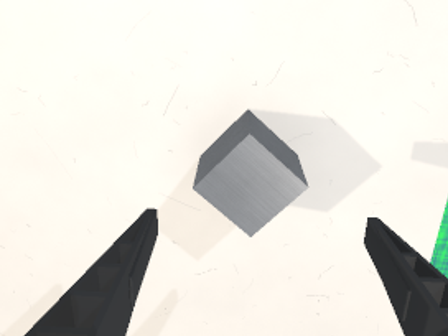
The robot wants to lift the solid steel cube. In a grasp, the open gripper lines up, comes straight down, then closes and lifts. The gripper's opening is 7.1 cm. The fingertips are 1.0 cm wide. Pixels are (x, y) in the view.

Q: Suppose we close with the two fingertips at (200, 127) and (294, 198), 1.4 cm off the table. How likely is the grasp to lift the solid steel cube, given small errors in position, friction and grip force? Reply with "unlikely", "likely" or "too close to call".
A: likely
